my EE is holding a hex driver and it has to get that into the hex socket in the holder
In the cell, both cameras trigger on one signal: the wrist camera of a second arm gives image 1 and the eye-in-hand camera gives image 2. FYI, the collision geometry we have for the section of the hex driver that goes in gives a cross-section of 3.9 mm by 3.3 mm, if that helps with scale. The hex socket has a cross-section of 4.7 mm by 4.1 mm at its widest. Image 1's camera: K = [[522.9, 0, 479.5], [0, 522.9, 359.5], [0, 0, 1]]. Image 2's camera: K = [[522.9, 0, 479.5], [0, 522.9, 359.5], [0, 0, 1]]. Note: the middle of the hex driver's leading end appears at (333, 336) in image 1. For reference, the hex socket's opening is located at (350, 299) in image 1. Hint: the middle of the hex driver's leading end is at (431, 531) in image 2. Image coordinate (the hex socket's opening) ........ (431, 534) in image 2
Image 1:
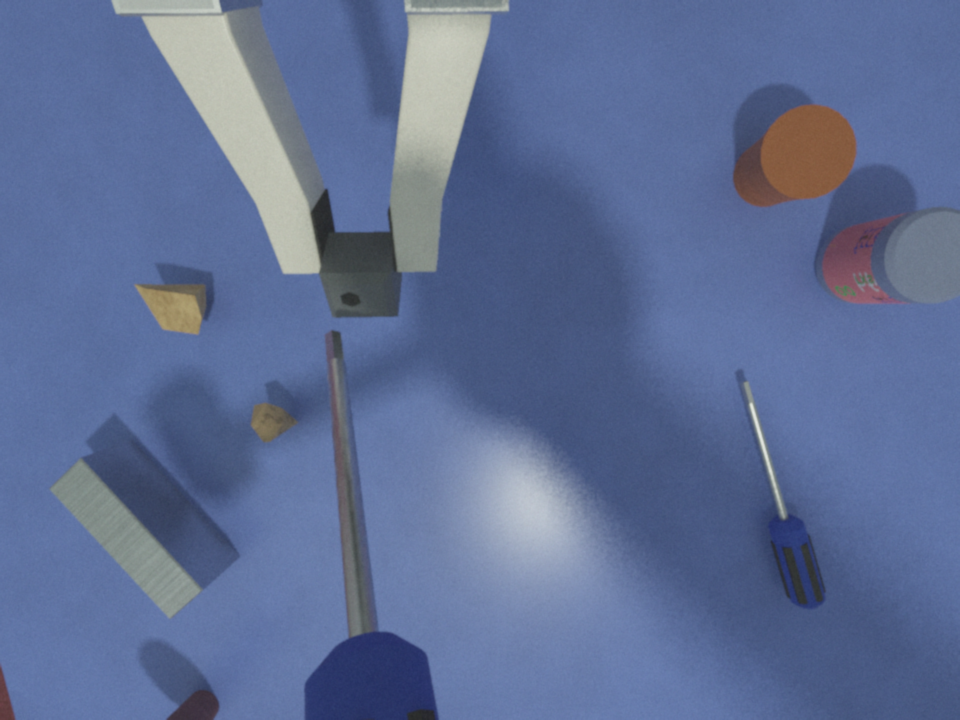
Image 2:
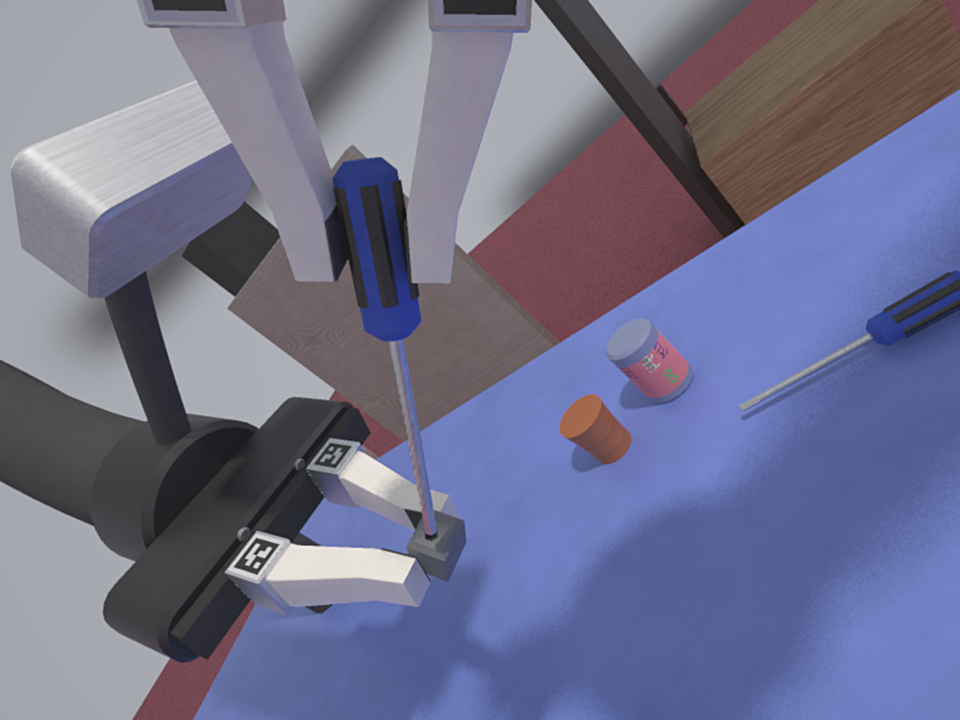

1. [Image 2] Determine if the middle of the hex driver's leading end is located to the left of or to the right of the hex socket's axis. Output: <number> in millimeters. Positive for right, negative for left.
0

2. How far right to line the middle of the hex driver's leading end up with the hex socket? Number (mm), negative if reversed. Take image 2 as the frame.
0

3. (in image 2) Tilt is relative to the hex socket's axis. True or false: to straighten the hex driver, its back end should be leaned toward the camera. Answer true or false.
true

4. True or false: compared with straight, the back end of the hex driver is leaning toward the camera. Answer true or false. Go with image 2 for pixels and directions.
false

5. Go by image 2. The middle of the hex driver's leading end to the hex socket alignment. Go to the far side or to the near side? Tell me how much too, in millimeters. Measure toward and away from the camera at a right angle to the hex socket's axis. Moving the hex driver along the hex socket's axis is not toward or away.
4 mm to the far side

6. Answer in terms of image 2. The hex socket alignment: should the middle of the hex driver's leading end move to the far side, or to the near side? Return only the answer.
far side
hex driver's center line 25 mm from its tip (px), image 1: (341, 418)
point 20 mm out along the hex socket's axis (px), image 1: (337, 370)
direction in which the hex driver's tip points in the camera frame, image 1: [-0.27, -0.63, 0.73]
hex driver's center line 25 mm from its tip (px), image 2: (419, 464)
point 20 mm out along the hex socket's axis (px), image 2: (424, 499)
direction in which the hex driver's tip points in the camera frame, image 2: [0.10, 0.90, 0.42]
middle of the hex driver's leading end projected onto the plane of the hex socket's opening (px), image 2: (433, 545)
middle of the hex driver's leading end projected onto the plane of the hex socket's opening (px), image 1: (339, 307)

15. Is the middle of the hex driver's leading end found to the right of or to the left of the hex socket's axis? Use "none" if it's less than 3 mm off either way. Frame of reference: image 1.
none

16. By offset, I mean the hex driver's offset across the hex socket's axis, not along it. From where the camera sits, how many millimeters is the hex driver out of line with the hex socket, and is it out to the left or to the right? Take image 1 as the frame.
2 mm, to the left
